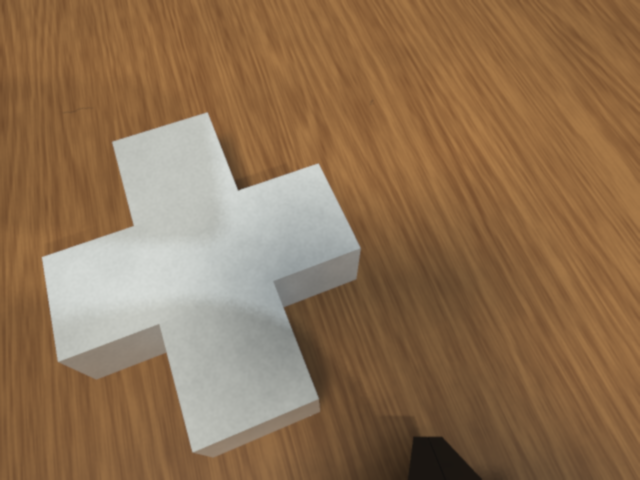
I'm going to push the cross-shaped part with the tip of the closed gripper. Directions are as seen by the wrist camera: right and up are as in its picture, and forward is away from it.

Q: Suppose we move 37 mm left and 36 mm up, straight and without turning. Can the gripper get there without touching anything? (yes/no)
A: no
